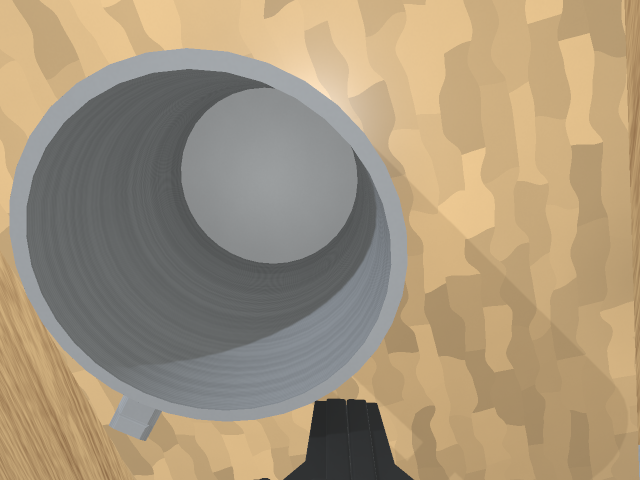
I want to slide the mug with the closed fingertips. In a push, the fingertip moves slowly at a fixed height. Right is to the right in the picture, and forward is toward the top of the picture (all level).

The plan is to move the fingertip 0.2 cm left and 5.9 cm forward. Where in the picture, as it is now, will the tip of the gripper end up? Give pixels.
(343, 259)

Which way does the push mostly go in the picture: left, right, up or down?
up

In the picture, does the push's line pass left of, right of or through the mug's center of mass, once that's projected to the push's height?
Right of it

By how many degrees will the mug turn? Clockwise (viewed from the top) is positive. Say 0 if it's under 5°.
-26
